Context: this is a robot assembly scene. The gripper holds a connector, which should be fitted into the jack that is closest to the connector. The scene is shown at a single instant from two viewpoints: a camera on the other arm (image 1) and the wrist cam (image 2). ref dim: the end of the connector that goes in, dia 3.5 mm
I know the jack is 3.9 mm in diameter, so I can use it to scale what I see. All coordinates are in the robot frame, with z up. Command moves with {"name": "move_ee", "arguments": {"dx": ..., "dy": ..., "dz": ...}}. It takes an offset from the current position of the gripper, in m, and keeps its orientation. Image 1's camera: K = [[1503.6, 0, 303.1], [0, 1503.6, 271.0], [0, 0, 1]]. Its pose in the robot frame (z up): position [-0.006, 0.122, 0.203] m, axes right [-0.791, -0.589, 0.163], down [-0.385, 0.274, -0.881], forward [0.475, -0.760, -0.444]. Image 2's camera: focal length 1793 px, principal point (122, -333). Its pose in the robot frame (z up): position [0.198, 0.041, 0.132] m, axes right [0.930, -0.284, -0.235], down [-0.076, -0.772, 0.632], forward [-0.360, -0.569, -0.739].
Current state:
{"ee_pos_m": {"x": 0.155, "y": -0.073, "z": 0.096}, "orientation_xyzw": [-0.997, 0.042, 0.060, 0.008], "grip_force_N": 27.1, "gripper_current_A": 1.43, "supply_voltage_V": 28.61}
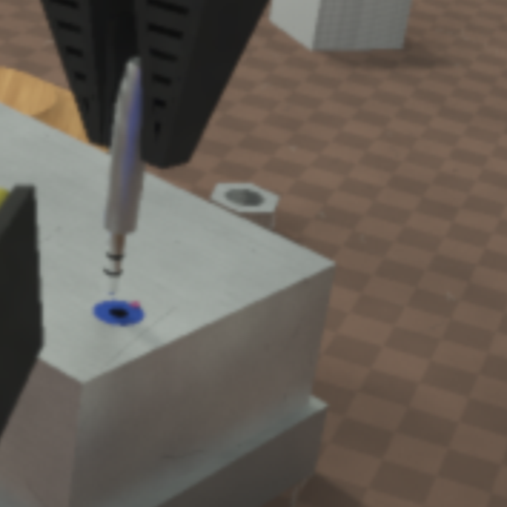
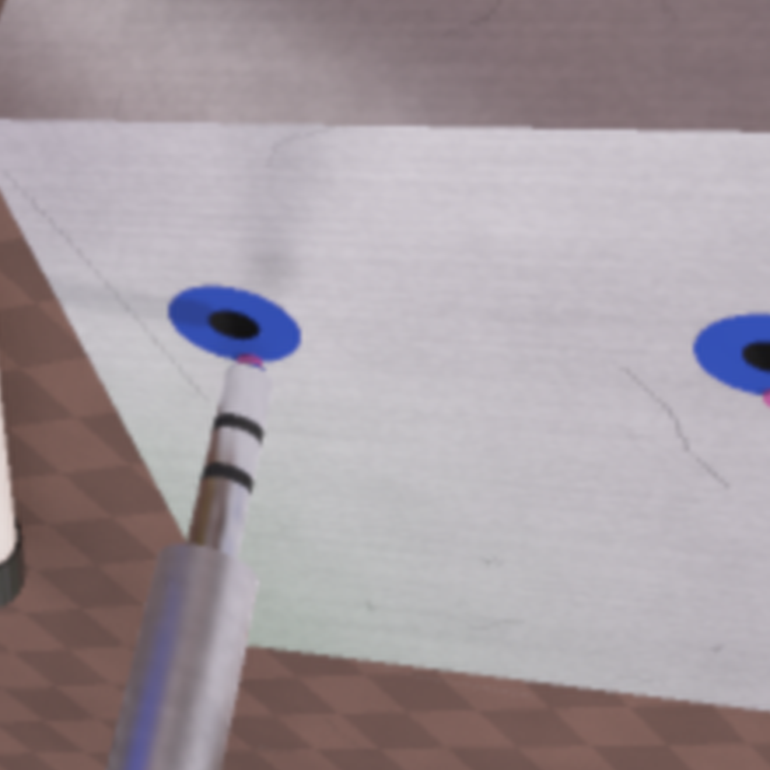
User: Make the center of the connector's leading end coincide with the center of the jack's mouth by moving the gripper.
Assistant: {"name": "move_ee", "arguments": {"dx": -0.002, "dy": -0.001, "dz": -0.004}}

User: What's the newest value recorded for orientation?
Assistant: [-0.997, 0.042, 0.060, 0.008]
